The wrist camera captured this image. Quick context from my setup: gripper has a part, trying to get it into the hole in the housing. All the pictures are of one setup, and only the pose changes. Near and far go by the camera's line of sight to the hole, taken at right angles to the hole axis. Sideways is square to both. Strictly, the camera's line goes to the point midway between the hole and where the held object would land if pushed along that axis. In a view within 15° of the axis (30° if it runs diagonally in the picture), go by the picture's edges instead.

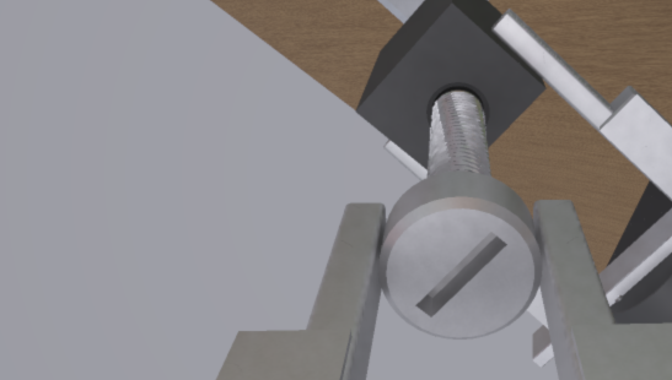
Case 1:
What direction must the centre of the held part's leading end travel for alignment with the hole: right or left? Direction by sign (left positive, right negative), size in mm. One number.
0.0
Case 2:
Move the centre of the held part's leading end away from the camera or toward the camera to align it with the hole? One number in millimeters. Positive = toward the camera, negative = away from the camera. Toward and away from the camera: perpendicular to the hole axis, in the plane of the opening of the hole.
0.0
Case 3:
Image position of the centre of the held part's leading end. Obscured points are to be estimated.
[458, 114]
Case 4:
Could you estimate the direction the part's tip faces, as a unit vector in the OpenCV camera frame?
[-0.02, -0.38, 0.92]

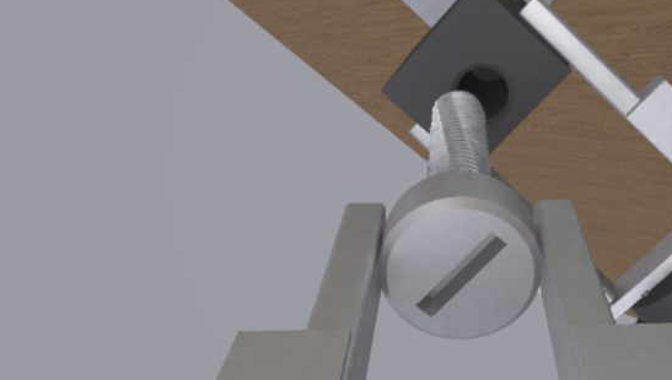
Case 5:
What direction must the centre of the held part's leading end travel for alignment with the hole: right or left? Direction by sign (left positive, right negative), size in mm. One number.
-9.0
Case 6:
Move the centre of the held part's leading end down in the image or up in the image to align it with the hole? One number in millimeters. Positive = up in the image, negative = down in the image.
6.9
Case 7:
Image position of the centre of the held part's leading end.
[458, 114]
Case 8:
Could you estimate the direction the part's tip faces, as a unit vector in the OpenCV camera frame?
[-0.02, -0.38, 0.92]

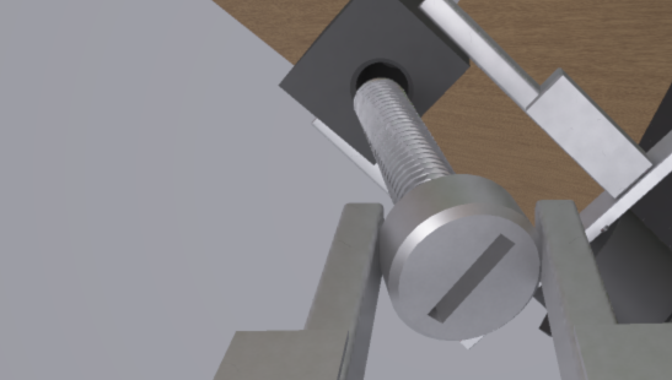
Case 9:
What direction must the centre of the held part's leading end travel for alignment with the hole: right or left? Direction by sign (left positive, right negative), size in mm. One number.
0.8
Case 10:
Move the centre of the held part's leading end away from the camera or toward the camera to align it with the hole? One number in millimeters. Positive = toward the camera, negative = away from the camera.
2.5
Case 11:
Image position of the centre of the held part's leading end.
[379, 101]
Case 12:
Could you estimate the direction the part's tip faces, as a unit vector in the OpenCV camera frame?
[-0.28, -0.42, 0.86]

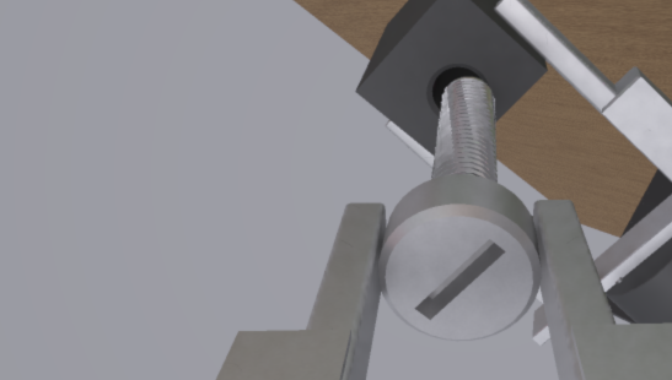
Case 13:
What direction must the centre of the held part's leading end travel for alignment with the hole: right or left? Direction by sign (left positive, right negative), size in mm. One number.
4.1
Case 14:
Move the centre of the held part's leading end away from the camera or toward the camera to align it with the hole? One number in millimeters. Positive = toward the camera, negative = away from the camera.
1.3
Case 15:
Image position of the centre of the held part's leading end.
[468, 100]
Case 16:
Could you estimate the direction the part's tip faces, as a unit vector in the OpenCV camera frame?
[0.02, -0.43, 0.90]

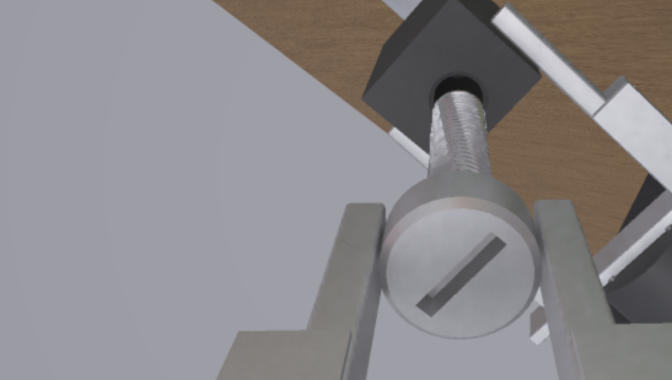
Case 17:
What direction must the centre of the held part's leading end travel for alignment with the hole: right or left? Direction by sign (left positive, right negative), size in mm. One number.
0.1
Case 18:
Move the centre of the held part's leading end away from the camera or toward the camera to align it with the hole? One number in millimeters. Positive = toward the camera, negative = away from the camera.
0.0
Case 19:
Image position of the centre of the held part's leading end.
[458, 114]
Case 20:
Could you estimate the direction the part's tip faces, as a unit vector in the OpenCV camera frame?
[-0.02, -0.38, 0.92]

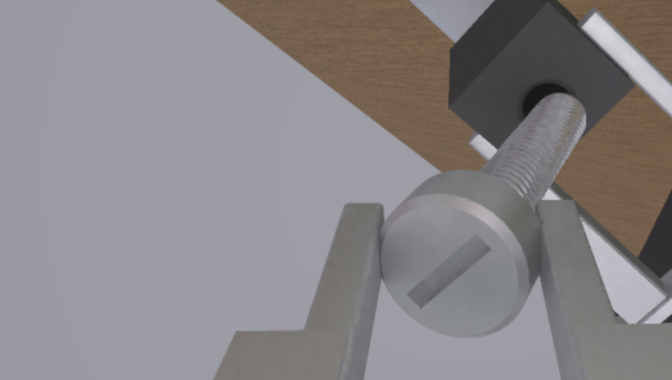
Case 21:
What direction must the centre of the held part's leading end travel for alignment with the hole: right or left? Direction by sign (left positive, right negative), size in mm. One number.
3.3
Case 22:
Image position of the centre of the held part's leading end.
[561, 117]
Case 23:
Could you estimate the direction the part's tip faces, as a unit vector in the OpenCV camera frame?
[0.33, -0.36, 0.87]

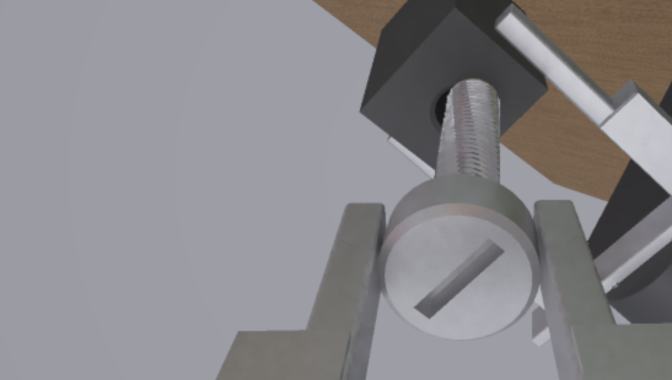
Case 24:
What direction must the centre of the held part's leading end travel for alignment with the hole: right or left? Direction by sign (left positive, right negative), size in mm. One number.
5.1
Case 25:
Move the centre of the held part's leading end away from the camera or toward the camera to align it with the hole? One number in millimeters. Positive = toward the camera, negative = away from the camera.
-6.2
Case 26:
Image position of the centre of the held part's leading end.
[473, 101]
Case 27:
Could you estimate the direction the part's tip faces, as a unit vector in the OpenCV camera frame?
[0.03, -0.43, 0.90]

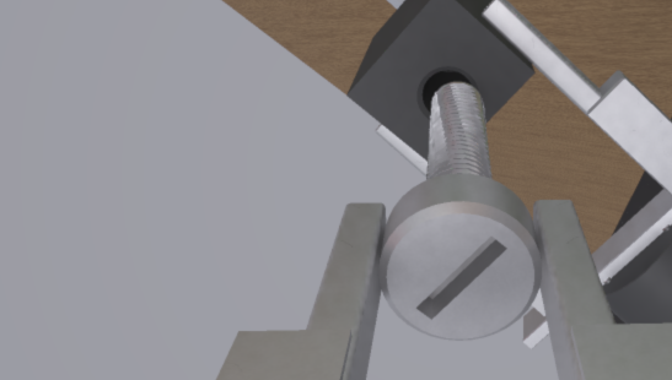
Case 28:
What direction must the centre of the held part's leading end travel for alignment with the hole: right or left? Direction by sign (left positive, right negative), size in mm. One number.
3.7
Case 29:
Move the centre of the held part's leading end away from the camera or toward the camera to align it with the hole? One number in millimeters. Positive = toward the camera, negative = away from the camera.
1.0
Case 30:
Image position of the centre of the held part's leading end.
[457, 105]
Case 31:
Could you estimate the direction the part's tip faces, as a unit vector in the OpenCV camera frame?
[-0.02, -0.42, 0.91]
